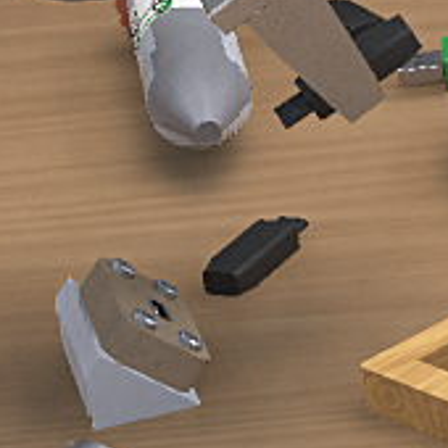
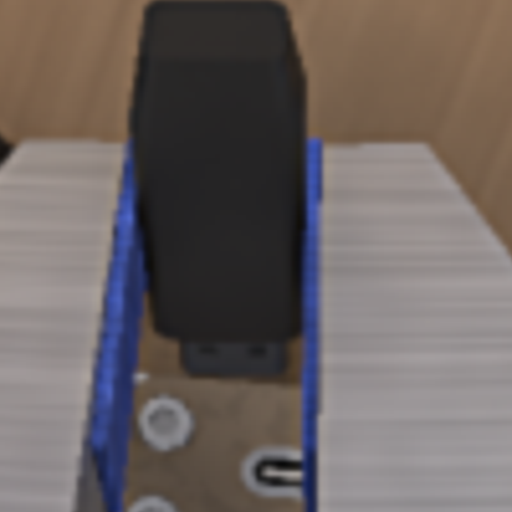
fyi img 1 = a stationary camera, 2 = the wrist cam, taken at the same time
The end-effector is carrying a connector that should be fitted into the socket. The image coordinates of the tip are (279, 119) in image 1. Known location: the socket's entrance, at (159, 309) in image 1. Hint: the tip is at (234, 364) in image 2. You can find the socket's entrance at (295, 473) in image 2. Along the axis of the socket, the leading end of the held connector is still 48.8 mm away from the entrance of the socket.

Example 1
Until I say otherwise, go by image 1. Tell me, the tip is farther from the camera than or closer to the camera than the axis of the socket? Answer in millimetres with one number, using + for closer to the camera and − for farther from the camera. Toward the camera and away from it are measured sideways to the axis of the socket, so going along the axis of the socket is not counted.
-1

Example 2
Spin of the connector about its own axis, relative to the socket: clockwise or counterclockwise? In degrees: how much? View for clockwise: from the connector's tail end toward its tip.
5 degrees counterclockwise

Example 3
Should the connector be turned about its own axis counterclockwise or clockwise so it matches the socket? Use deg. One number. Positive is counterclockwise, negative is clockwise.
-5

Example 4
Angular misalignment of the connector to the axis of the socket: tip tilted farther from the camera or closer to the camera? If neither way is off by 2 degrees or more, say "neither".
closer

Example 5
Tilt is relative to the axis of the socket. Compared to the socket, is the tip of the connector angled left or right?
Left.

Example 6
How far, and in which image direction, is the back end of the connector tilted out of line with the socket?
24° to the right
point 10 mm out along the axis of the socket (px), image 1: (183, 271)
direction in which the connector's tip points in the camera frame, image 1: [-0.82, 0.56, -0.08]
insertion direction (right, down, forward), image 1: [-0.54, 0.84, 0.10]
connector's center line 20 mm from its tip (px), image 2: (223, 183)
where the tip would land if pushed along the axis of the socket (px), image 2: (284, 468)
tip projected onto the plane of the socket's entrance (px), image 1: (160, 308)
